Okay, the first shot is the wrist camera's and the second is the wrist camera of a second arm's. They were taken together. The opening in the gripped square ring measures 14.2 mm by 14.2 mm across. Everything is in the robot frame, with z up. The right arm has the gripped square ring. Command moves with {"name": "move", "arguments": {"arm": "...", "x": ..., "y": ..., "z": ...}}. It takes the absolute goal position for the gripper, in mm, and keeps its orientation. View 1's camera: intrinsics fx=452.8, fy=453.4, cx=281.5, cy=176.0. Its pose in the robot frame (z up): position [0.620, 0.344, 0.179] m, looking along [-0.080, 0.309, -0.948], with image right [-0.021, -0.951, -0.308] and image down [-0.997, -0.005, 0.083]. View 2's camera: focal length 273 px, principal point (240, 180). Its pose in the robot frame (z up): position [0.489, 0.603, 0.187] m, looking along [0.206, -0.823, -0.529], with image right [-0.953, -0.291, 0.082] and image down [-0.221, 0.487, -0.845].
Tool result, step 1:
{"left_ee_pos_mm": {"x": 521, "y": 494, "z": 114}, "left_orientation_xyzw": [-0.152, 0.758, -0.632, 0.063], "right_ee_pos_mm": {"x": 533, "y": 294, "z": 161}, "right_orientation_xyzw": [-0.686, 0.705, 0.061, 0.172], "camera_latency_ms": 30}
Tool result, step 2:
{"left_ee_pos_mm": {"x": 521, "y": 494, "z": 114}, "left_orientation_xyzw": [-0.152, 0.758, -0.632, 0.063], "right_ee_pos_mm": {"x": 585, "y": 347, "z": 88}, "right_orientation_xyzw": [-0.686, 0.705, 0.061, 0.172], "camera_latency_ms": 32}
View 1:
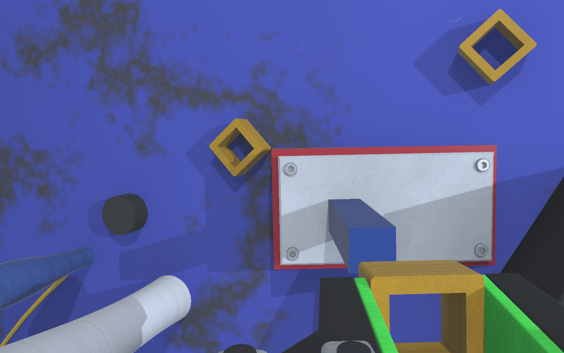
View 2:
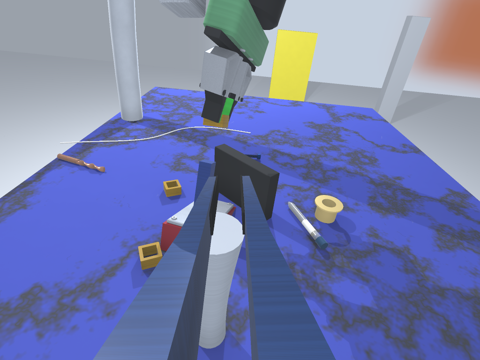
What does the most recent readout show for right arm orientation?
[-0.686, 0.705, 0.061, 0.172]
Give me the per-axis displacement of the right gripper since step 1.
{"x": 52, "y": 53, "z": -73}
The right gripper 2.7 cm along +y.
{"name": "move", "arguments": {"arm": "right", "x": 585, "y": 374, "z": 88}}
